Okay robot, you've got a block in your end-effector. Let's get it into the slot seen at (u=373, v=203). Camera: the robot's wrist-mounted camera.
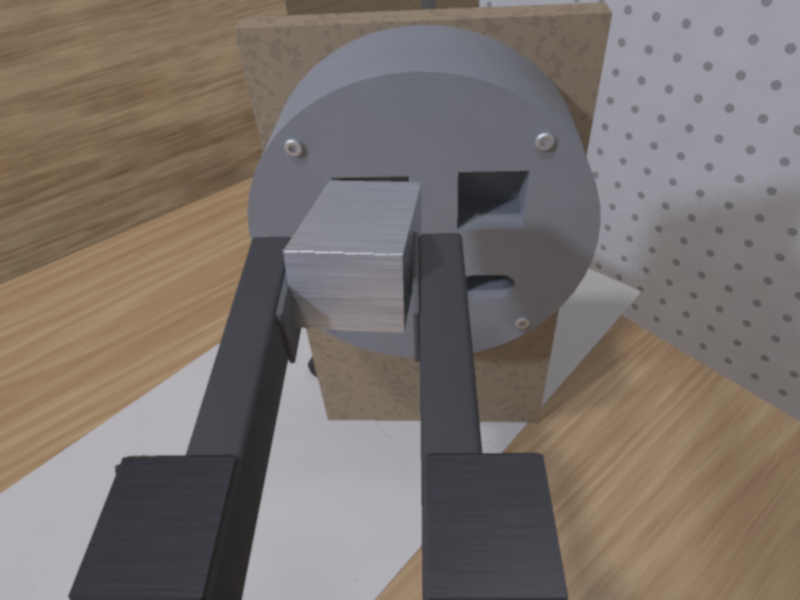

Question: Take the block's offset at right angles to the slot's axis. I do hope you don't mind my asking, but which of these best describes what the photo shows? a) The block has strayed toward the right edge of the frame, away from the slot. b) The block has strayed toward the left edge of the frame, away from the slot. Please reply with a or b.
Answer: a
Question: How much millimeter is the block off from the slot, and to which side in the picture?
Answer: 2 mm to the right
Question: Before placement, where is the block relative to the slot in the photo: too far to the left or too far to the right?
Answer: It's too far to the right.
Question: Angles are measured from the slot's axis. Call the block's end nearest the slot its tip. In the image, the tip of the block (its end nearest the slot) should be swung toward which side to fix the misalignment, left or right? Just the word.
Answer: left
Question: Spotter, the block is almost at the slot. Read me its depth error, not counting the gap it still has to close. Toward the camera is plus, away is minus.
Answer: +25 mm
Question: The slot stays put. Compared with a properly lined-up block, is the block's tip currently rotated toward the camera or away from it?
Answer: The tip is rotated 11° away from the camera.
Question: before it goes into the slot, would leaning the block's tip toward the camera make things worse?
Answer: no
